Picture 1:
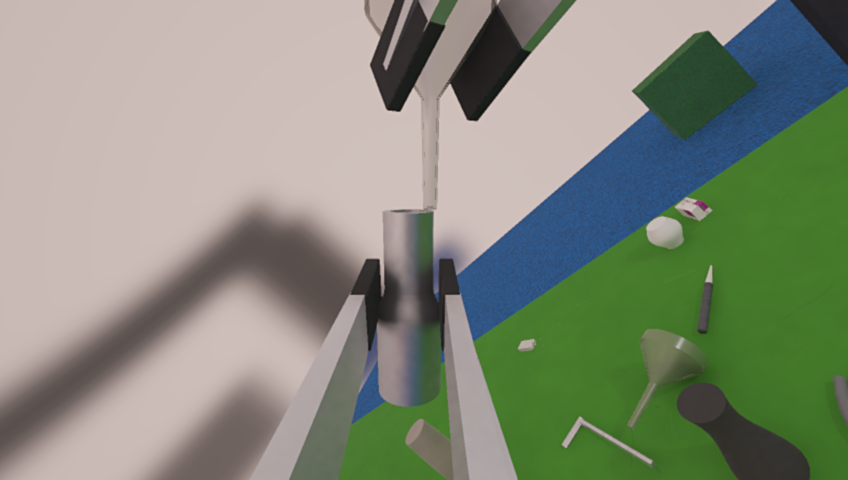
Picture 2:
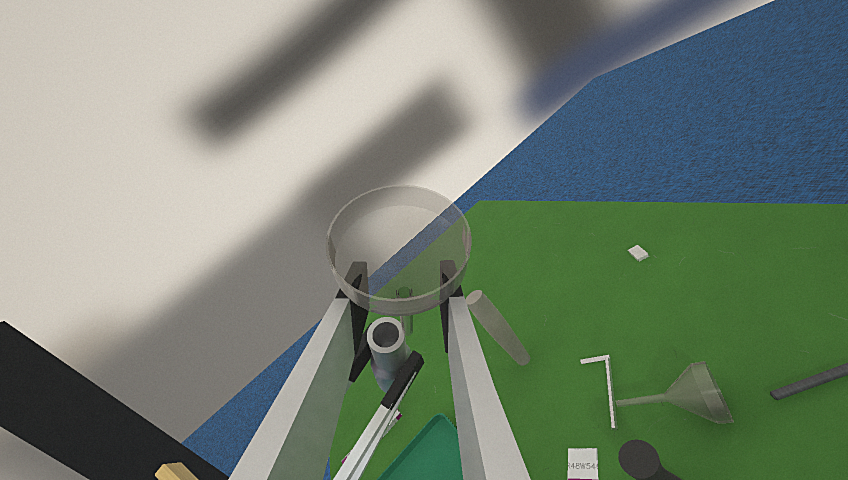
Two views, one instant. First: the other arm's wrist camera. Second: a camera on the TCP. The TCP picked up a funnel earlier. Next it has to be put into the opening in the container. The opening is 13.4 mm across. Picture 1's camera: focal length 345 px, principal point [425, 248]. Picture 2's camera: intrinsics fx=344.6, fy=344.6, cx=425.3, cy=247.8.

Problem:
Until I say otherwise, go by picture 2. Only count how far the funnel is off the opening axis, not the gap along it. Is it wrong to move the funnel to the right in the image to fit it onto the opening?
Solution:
Yes

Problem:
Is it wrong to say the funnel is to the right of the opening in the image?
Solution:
No
